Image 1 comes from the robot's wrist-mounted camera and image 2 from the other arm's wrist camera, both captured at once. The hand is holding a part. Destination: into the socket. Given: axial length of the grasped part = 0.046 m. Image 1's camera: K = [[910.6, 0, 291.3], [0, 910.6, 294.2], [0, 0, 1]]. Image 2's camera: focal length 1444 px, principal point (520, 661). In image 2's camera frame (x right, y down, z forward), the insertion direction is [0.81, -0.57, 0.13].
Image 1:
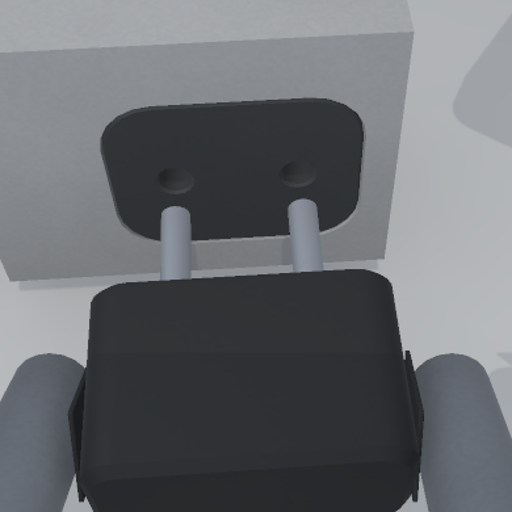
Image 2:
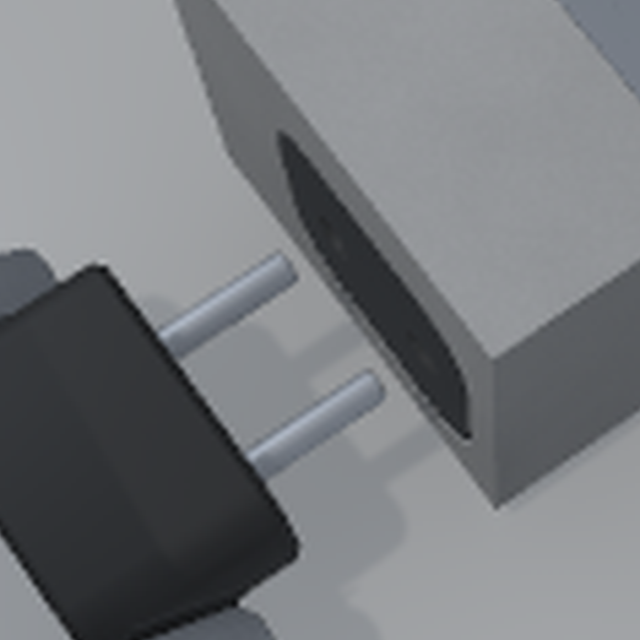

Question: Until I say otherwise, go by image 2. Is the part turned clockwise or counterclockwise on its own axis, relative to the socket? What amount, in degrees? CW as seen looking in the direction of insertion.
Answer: 0°
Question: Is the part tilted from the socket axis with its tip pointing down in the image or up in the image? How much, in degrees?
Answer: 0°
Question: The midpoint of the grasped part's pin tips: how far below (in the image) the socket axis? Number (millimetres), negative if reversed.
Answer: 0.1
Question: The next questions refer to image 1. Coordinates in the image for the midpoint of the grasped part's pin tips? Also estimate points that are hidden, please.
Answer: (239, 209)
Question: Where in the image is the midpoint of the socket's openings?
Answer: (236, 177)
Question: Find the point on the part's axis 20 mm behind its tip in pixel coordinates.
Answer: (244, 321)
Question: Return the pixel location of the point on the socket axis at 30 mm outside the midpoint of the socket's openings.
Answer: (244, 343)
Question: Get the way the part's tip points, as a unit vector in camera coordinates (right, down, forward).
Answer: [-0.07, -0.82, 0.56]
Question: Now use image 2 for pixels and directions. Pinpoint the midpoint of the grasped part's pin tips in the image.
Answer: (334, 323)
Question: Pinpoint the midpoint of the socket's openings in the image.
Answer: (376, 294)
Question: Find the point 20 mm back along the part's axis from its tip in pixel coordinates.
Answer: (196, 414)
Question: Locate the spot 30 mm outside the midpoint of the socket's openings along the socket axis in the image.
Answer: (170, 430)
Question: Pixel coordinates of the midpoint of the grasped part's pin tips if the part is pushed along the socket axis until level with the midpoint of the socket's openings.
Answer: (376, 295)
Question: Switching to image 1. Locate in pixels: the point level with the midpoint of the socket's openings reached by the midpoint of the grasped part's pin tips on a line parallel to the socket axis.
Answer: (237, 178)
